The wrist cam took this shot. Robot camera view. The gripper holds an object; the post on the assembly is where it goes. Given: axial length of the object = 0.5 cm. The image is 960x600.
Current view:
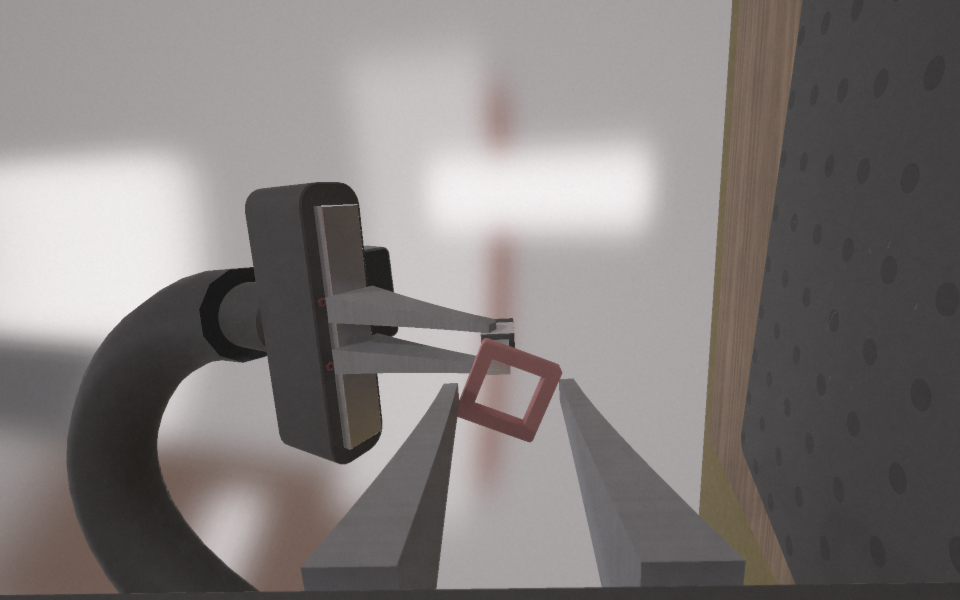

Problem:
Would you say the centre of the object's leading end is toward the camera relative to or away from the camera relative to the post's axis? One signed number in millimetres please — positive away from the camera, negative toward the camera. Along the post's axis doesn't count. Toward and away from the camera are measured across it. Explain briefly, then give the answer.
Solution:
Leading end at (507, 386), post at (498, 363)
Gap along the axis ≈ 28.3 mm
Pushed straight on, it lands at (506, 358)
Its miss has a component of 5.1 px toward the camera
Scale that way ≈ 2.46 px/mm
Offset = 5.1 / 2.46 = 2.1 mm
Answer: -2.1
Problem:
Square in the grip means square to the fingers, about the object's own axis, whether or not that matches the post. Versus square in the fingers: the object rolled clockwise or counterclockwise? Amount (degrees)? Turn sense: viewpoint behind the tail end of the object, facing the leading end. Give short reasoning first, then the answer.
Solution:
Across its leading end, its midline runs from (469, 373) to (545, 400)
Square in the fingers, that would run from (467, 388) to (548, 385)
So it's rolled about 24° clockwise
Answer: Clockwise, 24°
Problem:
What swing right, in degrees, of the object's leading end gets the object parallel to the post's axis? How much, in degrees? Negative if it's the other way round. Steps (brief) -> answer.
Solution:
Leading end at (507, 386)
10 mm back along its center line: (509, 399)
If it were straight, that would be at (508, 399)
The difference has a component of 0.9 px right
At about 3.28 px/mm, that's 0.9 / 3.28 = 0.3 mm
Its tail end leans asin(0.3 / 10) = 2° that way, so its leading end points left
Answer: 2
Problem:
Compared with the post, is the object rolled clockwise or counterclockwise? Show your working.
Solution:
Across its leading end, its midline runs from (469, 373) to (545, 400)
Matched to the post, that would run from (467, 388) to (548, 385)
So it's rolled about 24° clockwise
Answer: Clockwise
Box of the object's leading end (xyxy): [455, 336, 561, 435]
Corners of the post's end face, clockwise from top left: (485, 352), (509, 351), (510, 374), (486, 375)
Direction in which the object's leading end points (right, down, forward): [0.02, -0.20, 0.98]
